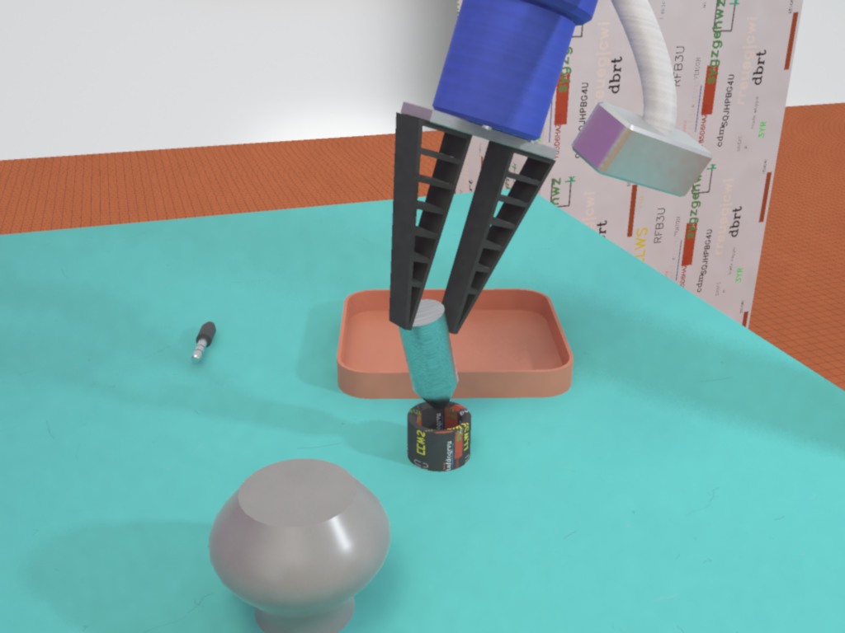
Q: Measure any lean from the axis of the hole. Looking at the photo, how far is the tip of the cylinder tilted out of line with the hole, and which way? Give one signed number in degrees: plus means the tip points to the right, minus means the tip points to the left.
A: 10.4°
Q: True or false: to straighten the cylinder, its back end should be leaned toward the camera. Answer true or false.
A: false
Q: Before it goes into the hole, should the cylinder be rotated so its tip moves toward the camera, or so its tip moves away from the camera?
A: It should be rotated so its tip moves toward the camera.
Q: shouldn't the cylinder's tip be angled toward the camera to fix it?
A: yes
